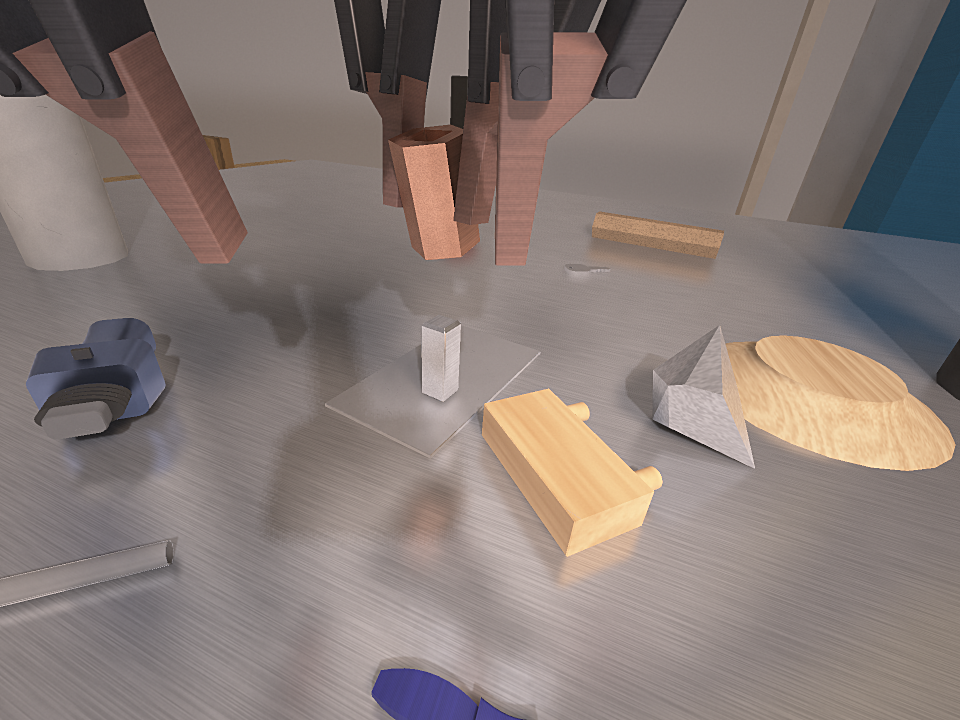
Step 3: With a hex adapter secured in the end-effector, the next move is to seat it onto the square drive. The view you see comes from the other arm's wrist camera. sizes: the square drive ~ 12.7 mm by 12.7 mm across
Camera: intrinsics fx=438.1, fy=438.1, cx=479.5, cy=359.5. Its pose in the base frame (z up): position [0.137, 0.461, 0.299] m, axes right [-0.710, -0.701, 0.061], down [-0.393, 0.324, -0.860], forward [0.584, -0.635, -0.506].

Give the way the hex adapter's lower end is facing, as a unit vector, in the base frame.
[0.01, -0.24, -0.97]
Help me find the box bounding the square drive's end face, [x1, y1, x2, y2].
[424, 314, 458, 329]
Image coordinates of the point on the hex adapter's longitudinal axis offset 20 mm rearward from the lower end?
(437, 195)
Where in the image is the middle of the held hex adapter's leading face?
(445, 244)
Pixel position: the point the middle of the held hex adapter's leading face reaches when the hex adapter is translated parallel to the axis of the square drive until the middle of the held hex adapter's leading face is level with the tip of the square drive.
(444, 314)
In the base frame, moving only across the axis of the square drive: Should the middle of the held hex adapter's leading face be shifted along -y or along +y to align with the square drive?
+y
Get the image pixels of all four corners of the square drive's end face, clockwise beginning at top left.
(424, 322), (438, 314), (458, 320), (444, 329)
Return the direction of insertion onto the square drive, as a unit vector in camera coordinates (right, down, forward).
[-0.06, 0.86, 0.51]
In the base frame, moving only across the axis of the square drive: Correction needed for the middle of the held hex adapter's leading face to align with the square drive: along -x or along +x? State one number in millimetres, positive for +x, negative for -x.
-4
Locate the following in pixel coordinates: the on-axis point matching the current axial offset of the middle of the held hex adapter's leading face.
(442, 249)
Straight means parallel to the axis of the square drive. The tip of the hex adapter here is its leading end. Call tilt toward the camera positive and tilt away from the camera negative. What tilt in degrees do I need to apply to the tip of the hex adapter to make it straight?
+10°
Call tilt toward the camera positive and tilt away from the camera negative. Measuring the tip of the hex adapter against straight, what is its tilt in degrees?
-10°
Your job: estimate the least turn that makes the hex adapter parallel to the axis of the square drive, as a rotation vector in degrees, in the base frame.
[14, 1, 0]
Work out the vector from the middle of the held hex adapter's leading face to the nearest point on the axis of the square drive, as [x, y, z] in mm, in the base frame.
[-4.2, 5.3, 0.0]
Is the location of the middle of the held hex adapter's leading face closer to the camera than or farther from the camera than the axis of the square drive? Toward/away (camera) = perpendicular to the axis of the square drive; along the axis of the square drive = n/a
farther
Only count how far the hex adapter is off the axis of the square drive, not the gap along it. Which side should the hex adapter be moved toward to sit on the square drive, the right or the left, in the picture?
left
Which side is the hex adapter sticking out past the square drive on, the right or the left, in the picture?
right
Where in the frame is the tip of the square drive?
(441, 321)
